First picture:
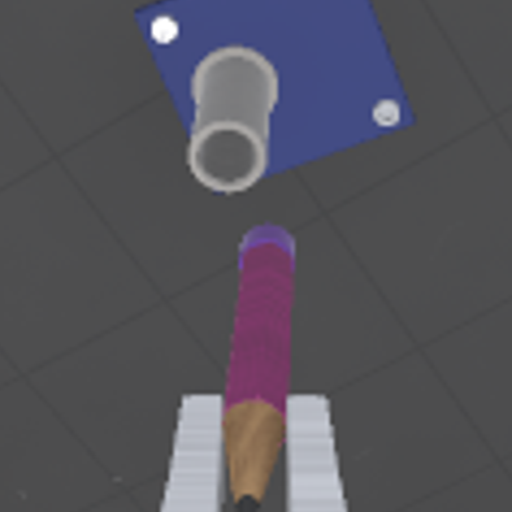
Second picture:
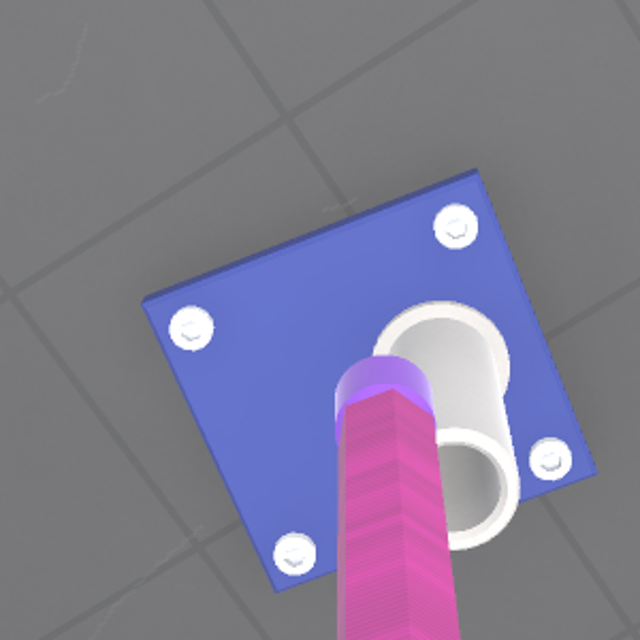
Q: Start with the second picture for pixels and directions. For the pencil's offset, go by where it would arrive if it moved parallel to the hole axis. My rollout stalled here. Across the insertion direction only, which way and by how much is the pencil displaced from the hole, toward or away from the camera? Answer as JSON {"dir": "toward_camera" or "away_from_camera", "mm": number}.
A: {"dir": "toward_camera", "mm": 15.7}
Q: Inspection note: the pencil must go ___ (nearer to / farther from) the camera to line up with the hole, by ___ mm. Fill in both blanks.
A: Farther from, 15.7 mm
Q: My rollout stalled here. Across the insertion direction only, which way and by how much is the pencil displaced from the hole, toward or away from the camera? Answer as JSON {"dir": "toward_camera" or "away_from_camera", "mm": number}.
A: {"dir": "toward_camera", "mm": 15.7}
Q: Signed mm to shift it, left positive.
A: -7.1 mm
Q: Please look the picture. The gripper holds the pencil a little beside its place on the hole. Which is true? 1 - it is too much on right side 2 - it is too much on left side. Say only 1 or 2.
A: 2
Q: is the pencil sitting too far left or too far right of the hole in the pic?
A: too far left
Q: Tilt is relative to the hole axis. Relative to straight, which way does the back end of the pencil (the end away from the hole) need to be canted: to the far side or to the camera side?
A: Camera side
